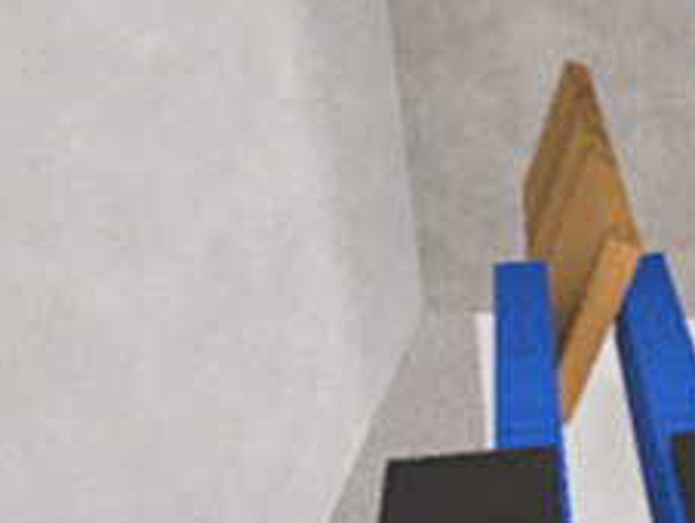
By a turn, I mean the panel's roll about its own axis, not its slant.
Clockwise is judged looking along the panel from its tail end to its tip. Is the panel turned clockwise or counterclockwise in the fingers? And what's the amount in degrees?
19.6 degrees clockwise

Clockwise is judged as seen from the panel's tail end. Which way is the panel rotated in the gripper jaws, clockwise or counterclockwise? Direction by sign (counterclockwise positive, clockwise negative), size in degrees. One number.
-19.6

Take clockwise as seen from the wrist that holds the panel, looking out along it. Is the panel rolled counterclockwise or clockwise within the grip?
clockwise
